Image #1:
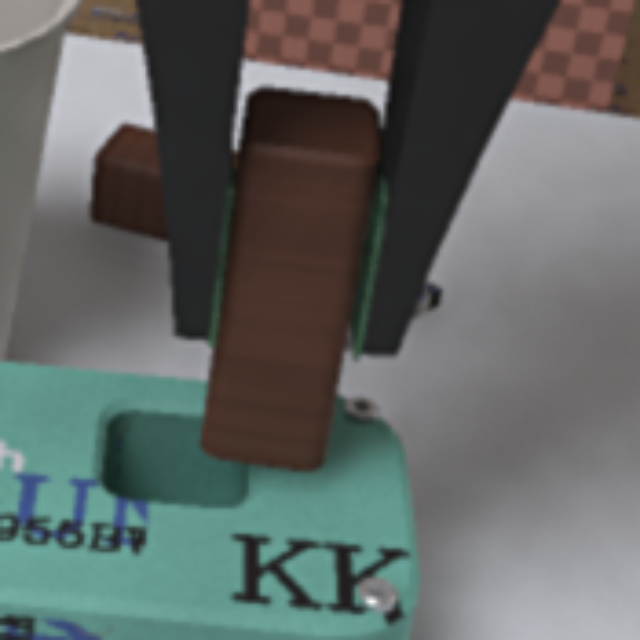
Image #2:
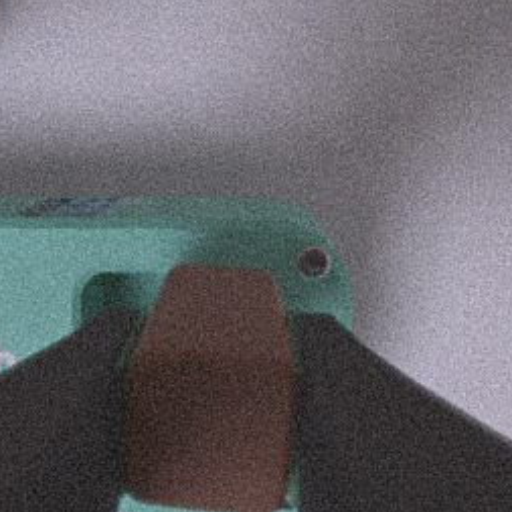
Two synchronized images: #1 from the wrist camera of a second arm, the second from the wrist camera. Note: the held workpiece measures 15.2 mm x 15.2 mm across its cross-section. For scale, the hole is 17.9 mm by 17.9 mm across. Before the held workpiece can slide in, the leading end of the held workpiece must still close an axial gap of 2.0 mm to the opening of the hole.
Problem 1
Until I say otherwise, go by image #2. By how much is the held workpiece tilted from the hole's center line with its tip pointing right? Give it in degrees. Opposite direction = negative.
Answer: -0.6

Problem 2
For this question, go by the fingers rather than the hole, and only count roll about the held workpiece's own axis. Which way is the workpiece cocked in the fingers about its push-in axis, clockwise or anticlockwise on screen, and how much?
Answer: clockwise, 4.1°

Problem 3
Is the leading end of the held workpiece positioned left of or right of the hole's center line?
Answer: right

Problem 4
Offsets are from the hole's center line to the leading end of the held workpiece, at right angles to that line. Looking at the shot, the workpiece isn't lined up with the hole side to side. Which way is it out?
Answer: Right

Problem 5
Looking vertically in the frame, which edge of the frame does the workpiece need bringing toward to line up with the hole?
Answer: The bottom edge

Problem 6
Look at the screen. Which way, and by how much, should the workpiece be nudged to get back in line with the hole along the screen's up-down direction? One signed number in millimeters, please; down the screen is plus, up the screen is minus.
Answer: +3.2 mm

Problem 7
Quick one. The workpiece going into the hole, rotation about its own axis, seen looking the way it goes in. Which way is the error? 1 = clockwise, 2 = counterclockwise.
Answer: 1

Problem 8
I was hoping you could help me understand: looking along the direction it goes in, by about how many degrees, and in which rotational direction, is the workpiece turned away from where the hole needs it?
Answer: 4.1° clockwise

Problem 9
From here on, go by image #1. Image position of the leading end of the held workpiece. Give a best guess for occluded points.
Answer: (264, 431)

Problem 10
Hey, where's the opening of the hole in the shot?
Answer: (176, 451)

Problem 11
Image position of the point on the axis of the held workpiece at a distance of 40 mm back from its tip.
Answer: (307, 149)

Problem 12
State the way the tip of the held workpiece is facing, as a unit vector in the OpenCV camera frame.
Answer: [-0.04, 0.83, 0.55]

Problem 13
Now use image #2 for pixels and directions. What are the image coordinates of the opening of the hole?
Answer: (142, 335)

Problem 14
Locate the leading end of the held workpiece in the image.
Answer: (217, 320)

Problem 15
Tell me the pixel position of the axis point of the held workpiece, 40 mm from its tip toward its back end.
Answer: (208, 421)

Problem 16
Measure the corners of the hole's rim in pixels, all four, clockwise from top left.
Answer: (78, 272), (207, 274), (205, 398), (81, 394)

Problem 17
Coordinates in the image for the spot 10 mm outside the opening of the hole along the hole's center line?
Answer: (133, 355)

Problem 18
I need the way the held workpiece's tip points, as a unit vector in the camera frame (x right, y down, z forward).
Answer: [0.14, -0.22, 0.96]

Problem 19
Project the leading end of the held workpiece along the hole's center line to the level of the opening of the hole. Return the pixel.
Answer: (218, 316)

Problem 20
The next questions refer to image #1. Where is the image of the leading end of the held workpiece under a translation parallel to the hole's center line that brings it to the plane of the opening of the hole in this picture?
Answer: (262, 444)

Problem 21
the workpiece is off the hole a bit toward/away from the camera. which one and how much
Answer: away, 3.7 mm
